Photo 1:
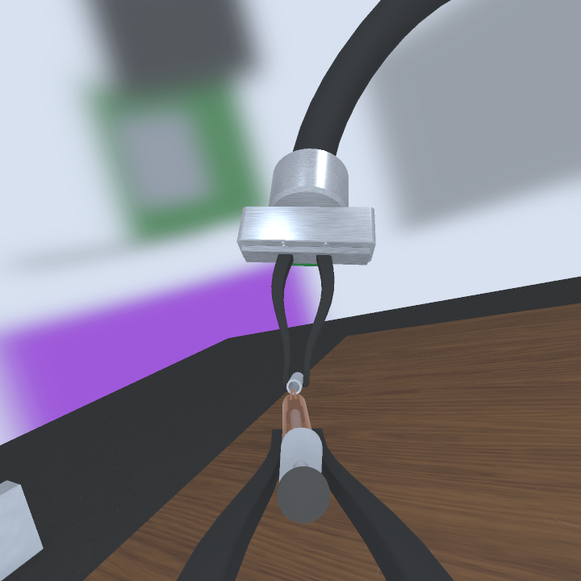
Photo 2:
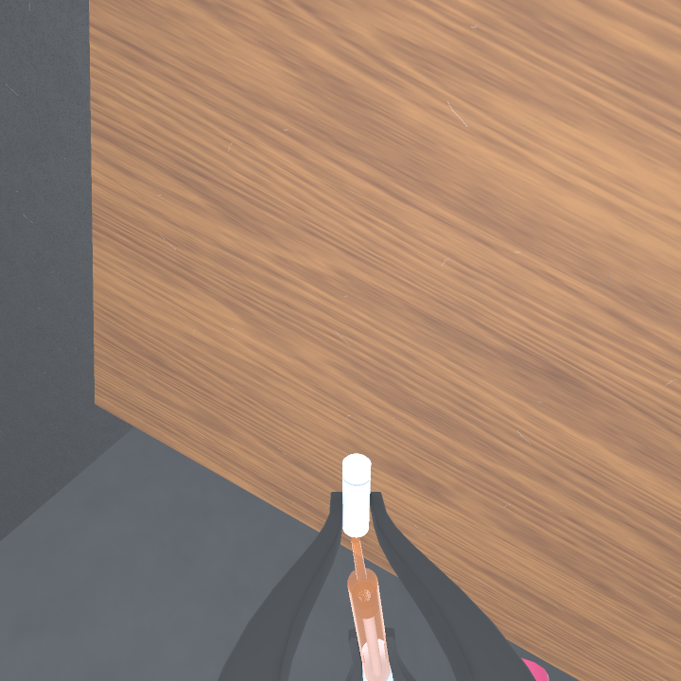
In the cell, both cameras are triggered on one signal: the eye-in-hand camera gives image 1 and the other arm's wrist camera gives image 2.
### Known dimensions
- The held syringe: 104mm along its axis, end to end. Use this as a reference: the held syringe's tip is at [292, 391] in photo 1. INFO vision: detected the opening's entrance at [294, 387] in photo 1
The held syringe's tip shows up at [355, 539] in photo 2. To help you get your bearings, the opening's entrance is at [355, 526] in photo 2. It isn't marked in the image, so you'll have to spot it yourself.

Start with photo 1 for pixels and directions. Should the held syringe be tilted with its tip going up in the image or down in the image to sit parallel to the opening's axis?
down
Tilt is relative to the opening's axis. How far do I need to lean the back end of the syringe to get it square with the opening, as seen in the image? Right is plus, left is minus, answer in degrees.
-7.5°
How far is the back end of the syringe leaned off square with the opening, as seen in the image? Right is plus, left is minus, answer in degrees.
7.5°
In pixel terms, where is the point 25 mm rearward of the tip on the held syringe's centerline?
[294, 404]
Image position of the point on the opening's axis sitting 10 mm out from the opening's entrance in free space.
[292, 390]
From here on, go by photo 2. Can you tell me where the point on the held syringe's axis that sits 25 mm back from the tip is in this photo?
[362, 582]
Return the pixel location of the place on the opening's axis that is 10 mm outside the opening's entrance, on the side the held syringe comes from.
[355, 546]
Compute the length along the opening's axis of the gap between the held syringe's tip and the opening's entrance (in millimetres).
7.9
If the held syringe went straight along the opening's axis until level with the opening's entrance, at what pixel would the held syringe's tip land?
[355, 523]
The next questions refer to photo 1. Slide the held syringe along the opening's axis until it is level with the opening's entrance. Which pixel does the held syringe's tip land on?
[294, 389]
